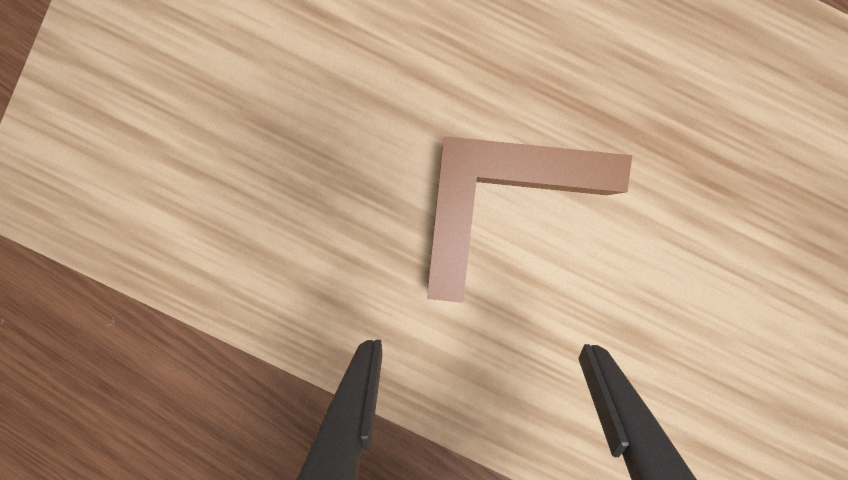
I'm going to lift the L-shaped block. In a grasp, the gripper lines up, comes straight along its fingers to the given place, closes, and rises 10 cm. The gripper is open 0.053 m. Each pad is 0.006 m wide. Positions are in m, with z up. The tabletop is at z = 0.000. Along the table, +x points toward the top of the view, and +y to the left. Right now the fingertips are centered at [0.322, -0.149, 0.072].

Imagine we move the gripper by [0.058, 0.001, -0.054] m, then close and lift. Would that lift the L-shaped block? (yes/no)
no

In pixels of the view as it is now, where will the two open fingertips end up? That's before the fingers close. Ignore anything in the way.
[395, 161] and [527, 163]

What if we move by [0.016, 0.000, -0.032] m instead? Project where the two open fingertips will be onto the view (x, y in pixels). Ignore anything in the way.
[393, 272] and [545, 275]

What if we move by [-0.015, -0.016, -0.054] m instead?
[437, 339] and [566, 342]

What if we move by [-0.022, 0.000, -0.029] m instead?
[392, 381] and [546, 384]
